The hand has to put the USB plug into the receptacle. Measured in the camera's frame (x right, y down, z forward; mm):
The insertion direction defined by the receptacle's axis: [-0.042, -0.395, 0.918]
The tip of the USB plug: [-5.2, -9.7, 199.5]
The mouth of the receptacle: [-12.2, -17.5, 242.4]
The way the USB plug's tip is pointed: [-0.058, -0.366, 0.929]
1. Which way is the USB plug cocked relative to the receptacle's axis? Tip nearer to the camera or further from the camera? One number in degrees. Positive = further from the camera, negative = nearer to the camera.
+2

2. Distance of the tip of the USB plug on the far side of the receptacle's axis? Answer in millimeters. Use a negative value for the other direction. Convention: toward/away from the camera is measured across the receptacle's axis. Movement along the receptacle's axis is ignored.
-10

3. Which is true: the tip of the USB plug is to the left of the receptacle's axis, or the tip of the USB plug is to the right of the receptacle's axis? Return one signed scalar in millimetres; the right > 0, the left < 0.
+5

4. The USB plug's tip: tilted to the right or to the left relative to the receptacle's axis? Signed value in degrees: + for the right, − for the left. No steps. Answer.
-1
